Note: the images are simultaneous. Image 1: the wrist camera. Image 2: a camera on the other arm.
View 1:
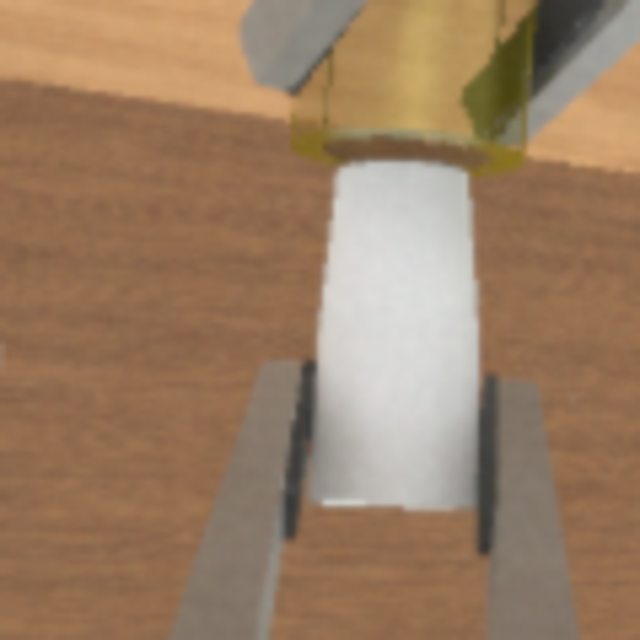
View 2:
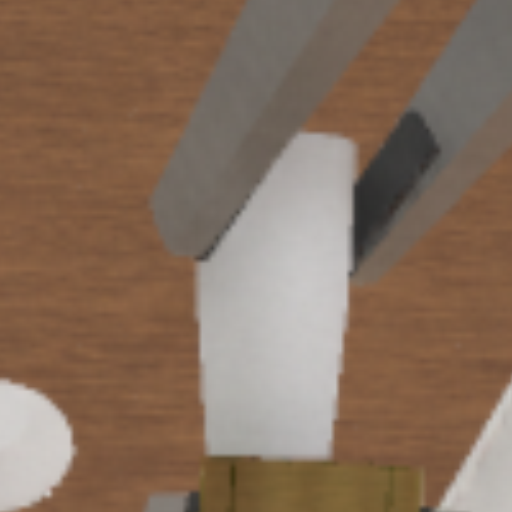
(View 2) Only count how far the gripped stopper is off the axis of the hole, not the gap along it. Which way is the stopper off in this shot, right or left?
It's off to the left.

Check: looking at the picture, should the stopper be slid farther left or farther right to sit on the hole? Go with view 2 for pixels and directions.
Farther right

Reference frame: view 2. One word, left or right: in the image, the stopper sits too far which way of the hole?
left

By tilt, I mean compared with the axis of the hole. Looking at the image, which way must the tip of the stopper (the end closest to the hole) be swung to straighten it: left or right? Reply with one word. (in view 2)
left

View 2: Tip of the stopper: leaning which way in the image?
Right

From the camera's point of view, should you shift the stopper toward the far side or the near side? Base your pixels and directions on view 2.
The near side

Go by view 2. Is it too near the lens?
No
